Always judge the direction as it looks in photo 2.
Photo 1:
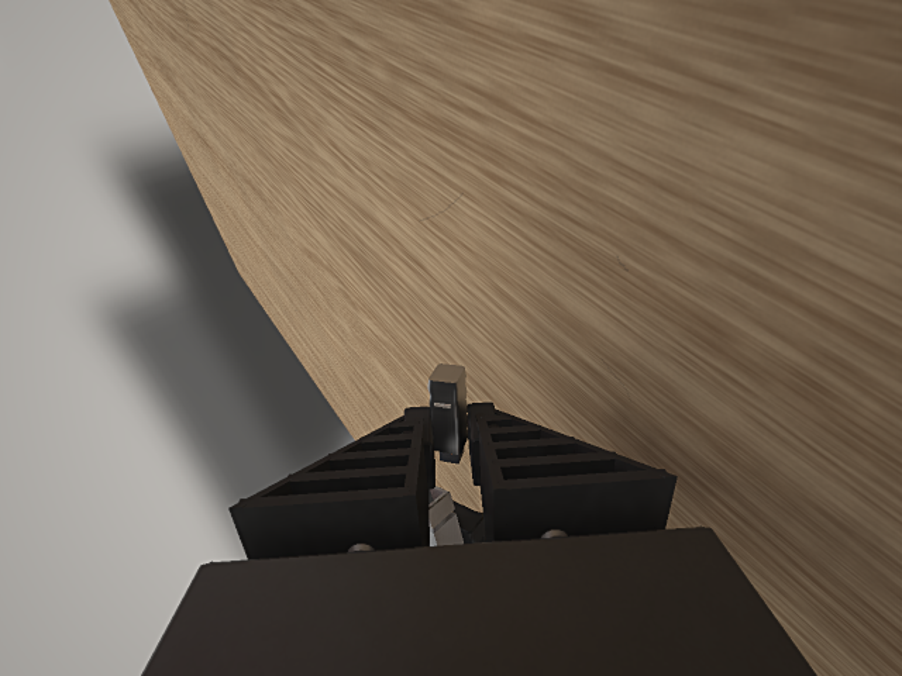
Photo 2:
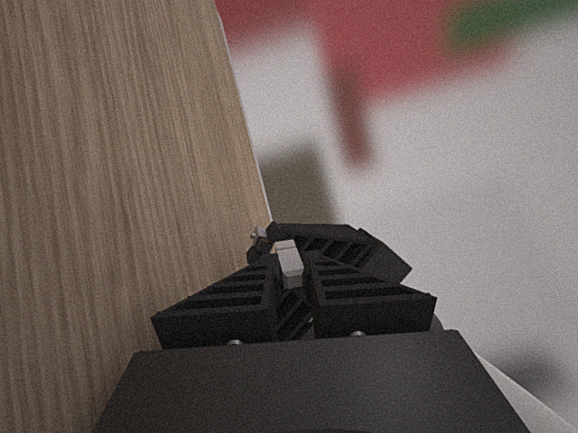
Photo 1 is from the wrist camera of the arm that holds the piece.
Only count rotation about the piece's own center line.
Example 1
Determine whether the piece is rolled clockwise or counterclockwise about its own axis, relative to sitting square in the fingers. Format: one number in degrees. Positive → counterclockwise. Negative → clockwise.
19
